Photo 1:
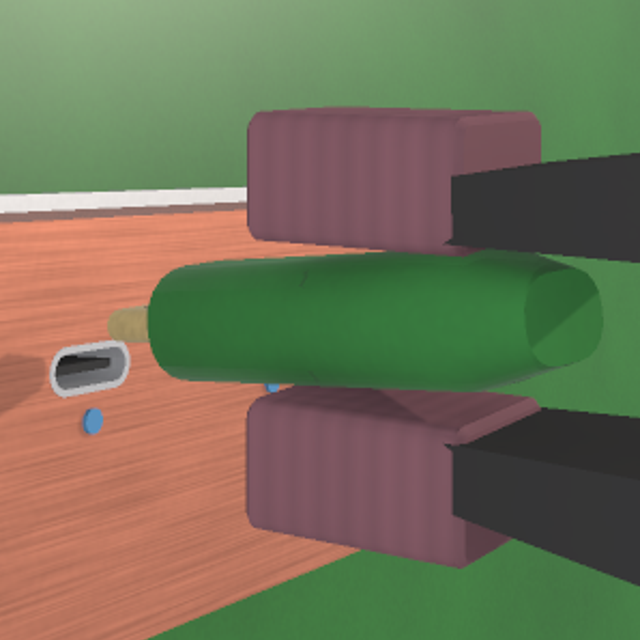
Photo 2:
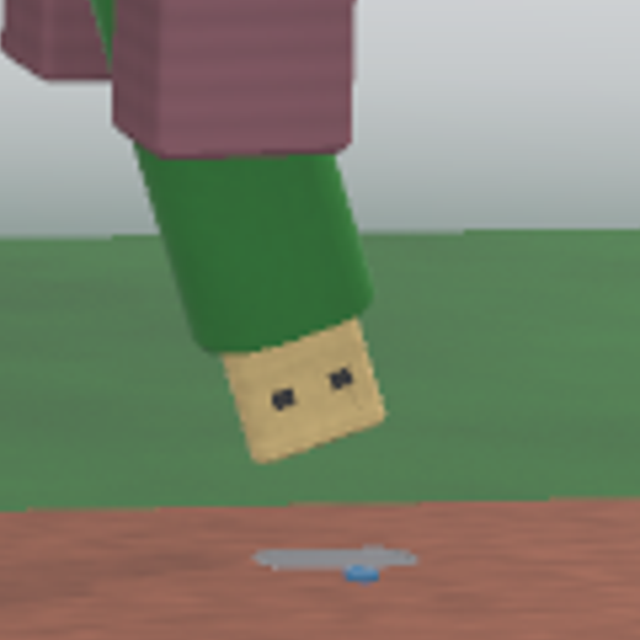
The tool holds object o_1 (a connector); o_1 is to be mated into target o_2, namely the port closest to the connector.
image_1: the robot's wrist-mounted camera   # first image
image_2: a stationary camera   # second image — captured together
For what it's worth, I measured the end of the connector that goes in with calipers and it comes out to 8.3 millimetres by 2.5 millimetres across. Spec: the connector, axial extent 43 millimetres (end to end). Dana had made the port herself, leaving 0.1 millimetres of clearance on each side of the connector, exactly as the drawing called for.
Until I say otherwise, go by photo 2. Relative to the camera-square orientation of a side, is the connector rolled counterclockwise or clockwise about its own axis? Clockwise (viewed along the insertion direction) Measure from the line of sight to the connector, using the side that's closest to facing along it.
Counterclockwise
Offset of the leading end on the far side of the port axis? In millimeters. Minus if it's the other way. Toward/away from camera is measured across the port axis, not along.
3.8
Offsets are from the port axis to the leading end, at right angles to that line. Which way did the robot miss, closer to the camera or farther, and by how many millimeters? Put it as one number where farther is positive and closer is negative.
+3.8 mm
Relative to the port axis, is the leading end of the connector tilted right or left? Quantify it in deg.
17.5 degrees right
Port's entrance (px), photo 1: (90, 367)
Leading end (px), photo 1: (150, 320)
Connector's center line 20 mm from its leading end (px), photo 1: (312, 318)
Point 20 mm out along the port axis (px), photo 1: (299, 380)
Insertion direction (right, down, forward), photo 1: [-0.86, 0.07, 0.50]
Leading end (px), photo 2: (320, 440)
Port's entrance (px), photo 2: (335, 558)
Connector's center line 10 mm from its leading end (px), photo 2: (271, 275)
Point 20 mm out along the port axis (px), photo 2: (345, 210)
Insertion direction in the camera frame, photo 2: [-0.01, 1.00, 0.06]
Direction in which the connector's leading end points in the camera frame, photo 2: [0.29, 0.96, 0.04]
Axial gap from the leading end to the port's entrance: 5.8 mm
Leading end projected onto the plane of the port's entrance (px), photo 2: (317, 540)
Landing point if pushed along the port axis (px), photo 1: (93, 317)
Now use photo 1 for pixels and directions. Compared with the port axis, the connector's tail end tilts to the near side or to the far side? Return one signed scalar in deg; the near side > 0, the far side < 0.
17.7
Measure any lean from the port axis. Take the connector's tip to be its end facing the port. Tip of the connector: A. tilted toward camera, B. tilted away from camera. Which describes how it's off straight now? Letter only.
B
